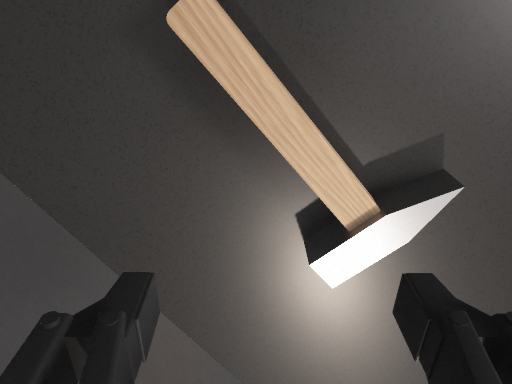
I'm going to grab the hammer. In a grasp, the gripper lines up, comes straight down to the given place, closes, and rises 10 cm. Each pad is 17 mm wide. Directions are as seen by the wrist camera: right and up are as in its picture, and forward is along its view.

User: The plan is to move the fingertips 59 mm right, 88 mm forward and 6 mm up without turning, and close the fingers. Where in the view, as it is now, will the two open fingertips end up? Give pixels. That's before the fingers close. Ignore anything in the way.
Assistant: (304, 238) and (439, 239)

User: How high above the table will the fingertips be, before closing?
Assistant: 31 mm

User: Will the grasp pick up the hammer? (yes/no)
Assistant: no

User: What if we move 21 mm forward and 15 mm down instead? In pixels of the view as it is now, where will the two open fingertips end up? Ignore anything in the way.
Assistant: (172, 316) and (375, 316)

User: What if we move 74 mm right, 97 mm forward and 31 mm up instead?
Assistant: (326, 195) and (456, 196)

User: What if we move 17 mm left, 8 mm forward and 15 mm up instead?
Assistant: (115, 243) and (339, 244)

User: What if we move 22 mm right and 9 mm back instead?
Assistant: (222, 301) and (480, 301)

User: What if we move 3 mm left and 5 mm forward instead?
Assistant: (153, 288) and (382, 289)

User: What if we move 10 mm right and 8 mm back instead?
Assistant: (183, 300) and (439, 300)
